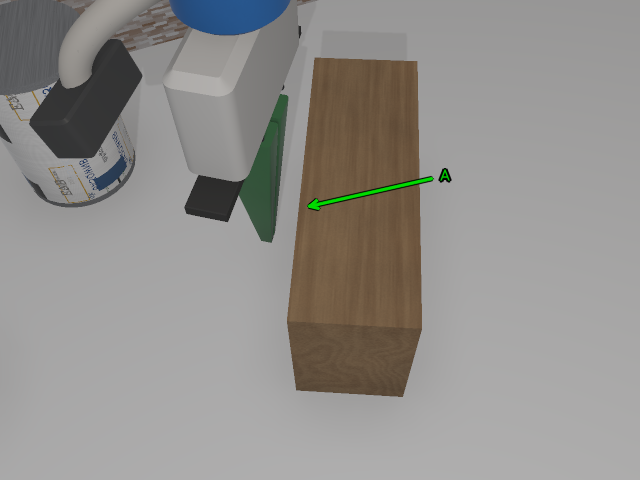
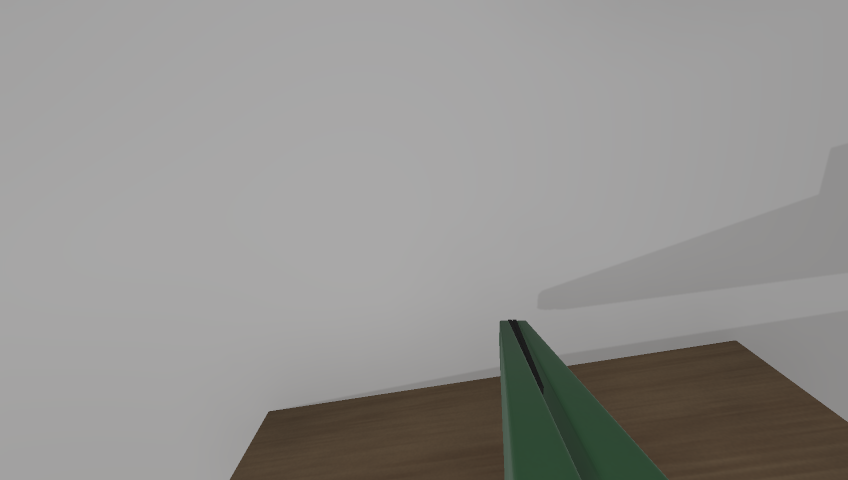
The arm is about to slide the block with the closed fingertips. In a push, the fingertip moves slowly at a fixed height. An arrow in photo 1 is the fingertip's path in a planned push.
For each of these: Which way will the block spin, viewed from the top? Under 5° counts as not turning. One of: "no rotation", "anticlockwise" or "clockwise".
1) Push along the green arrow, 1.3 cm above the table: anticlockwise
